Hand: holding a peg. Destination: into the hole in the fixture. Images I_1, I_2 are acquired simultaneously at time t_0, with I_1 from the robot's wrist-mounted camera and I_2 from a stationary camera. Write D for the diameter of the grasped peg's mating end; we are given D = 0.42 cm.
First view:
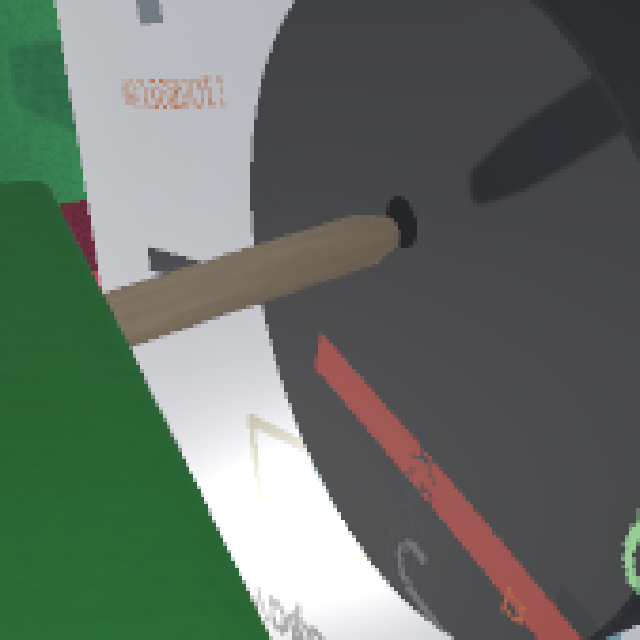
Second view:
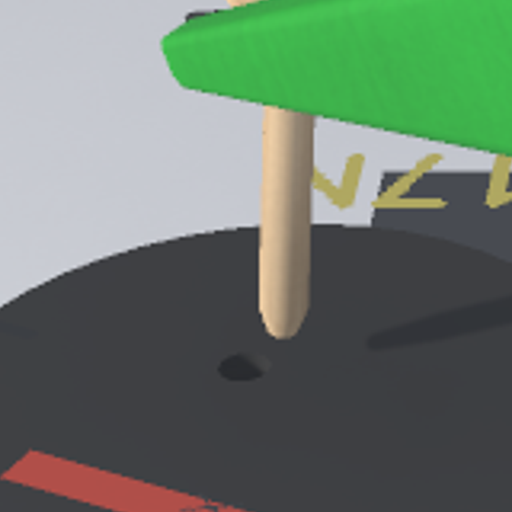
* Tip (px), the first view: (388, 232)
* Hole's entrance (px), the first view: (401, 222)
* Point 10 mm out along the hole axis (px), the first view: (298, 243)
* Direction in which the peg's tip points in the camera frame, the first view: [0.87, -0.33, 0.36]
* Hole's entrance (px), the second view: (244, 367)
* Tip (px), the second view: (282, 328)
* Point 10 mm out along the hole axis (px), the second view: (230, 269)
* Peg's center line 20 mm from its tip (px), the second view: (288, 136)
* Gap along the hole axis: 3.8 mm
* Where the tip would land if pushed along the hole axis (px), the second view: (287, 365)
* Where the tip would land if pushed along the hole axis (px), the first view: (427, 224)
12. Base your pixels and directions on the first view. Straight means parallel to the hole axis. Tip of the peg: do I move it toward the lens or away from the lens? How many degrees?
Toward the lens, 7.3°
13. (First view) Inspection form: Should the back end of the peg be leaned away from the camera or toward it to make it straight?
The back end should be leaned 7.3° away from the camera.
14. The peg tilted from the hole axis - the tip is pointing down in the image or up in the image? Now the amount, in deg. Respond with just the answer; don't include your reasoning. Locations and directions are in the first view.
Up, 4.5 degrees
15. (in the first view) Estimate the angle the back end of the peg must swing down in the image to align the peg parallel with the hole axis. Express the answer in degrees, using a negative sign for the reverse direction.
-4.5
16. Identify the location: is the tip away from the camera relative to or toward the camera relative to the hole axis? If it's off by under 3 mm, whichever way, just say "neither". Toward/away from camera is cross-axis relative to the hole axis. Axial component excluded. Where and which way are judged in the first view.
Toward
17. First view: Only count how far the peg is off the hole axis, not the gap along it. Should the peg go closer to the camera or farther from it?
Farther
